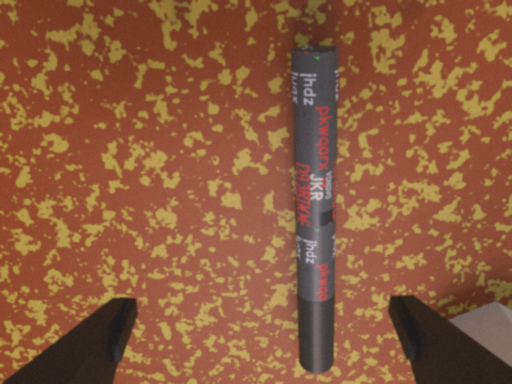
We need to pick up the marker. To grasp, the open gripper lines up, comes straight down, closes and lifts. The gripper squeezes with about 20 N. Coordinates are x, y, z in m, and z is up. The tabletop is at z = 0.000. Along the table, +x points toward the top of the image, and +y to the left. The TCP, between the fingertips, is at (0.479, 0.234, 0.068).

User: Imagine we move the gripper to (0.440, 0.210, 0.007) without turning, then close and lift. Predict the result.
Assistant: It's held firmly, and lifts cleanly.

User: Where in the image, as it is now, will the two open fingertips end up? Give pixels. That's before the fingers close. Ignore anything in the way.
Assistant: (238, 285) and (396, 283)

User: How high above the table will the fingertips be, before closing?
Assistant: 0.007 m
